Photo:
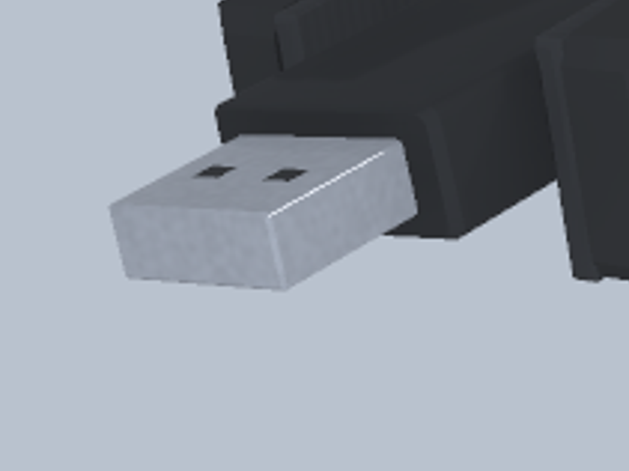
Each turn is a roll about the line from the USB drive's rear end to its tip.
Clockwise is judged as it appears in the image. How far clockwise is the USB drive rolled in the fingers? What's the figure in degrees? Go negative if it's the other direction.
-5

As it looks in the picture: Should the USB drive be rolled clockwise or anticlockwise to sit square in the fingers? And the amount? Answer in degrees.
Clockwise, 5°
